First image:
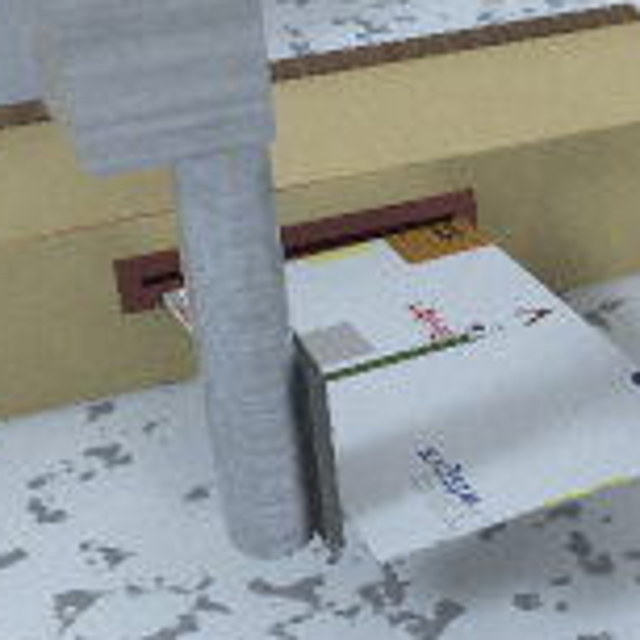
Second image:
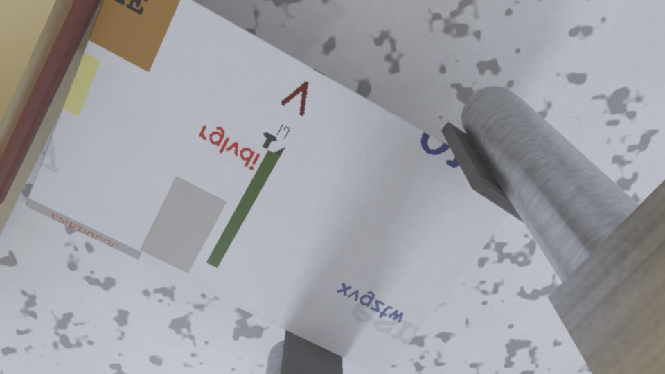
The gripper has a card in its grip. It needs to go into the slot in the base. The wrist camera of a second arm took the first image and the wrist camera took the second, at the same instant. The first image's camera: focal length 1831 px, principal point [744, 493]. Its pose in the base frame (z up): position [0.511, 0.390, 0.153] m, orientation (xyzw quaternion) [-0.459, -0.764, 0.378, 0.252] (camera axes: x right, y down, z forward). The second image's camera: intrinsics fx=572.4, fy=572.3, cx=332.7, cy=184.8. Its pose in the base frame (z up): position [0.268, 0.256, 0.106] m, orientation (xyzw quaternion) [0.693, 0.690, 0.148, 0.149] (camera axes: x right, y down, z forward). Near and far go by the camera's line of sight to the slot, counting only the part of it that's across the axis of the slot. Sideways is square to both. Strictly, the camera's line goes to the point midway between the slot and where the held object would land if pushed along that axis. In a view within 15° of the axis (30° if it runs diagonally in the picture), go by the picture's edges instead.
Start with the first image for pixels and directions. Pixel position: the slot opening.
[305, 251]
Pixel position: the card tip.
[318, 256]
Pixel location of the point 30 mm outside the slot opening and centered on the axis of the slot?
[364, 333]
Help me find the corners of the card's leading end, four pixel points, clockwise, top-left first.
[170, 291], [455, 219], [455, 224], [171, 296]
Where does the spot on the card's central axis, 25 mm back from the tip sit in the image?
[379, 317]
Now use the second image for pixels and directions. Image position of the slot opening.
[50, 88]
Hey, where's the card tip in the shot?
[68, 92]
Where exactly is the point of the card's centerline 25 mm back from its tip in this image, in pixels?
[189, 155]
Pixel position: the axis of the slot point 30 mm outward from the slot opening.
[191, 170]
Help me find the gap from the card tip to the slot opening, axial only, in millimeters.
3.3 mm
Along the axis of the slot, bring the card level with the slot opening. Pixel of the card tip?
[52, 83]
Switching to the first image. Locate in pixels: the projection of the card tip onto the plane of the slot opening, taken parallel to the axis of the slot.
[312, 248]
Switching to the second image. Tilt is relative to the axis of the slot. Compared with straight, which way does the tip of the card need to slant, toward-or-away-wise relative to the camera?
Toward the camera
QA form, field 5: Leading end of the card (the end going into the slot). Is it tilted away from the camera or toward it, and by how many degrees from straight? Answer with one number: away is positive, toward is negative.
4°
